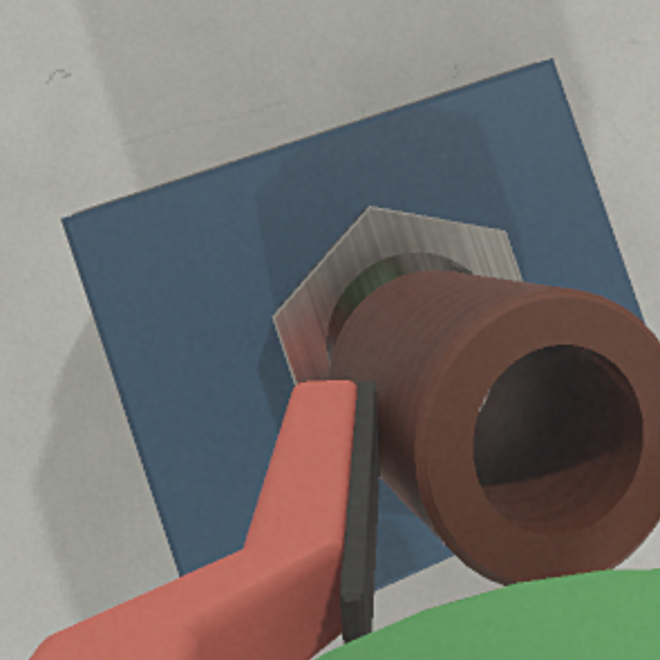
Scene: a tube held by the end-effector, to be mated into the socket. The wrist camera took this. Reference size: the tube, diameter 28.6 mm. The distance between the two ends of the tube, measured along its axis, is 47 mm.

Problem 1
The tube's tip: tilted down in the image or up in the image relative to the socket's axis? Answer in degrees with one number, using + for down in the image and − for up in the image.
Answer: 0

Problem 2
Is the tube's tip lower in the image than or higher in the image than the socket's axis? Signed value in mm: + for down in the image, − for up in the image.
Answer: 0

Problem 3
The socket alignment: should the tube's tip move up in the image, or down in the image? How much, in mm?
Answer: 0 mm

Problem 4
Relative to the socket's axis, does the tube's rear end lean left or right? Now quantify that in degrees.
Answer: 9° right
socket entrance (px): (415, 339)
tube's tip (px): (431, 373)
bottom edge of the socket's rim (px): (414, 429)
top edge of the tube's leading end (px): (433, 270)
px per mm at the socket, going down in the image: 5.7

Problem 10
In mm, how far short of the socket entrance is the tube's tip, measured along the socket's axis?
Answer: Unclear when looking along the axis: probably 28 to 48 mm. A look from the side would help.
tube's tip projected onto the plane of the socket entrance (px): (404, 339)
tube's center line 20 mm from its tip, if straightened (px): (451, 398)
